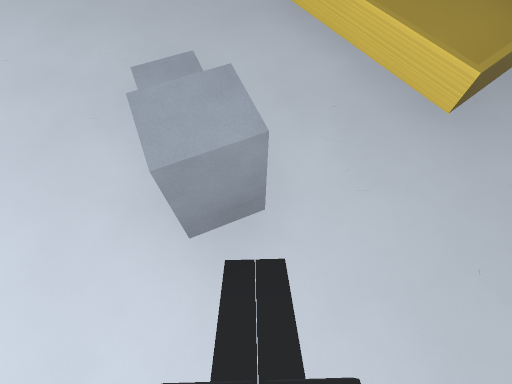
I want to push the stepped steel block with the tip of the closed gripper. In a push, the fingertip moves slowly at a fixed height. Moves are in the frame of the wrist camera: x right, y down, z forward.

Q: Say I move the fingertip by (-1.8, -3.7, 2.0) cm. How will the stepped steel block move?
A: It slides along with almost no turn.
